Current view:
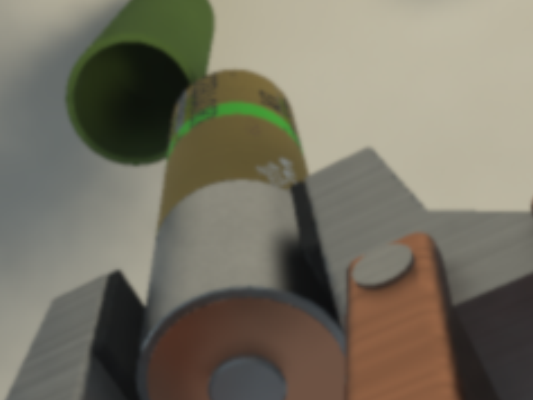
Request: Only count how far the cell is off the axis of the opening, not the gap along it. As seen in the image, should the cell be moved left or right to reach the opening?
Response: Left
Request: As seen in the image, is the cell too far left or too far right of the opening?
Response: Too far right
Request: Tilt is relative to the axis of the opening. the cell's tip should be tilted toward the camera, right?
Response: no
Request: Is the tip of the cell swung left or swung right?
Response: It's swung left.
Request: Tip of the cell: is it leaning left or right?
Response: Left.
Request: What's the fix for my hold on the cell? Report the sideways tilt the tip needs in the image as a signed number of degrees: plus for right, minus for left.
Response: 2°
